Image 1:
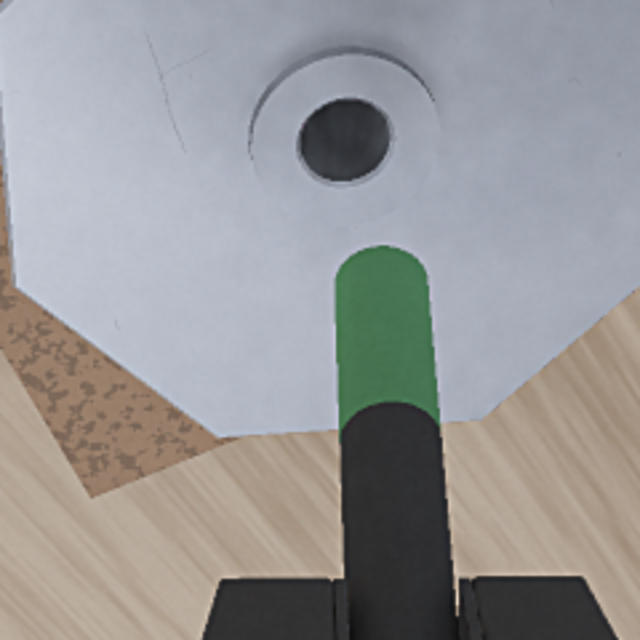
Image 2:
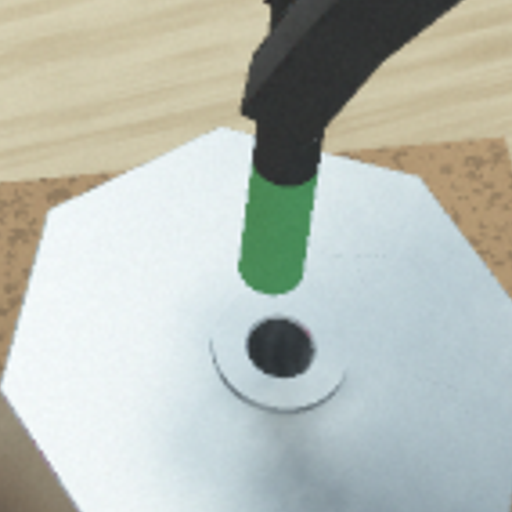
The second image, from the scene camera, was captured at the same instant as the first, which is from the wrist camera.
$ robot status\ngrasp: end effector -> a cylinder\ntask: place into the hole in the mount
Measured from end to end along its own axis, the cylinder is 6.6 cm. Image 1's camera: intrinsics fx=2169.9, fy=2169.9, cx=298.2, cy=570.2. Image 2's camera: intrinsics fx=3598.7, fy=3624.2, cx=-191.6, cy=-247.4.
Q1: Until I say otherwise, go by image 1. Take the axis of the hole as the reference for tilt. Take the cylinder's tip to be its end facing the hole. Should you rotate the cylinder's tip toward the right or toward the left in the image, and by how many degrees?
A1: Toward the left, 8°

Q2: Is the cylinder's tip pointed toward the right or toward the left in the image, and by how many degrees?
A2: Toward the right, 8°

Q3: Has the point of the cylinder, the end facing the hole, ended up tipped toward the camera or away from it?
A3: Toward the camera

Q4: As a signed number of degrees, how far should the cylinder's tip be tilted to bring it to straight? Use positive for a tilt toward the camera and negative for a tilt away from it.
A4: -2°

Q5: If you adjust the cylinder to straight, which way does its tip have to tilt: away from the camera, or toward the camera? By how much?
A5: Away from the camera, 2 degrees

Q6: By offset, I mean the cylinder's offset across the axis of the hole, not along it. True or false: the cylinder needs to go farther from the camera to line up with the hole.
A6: False
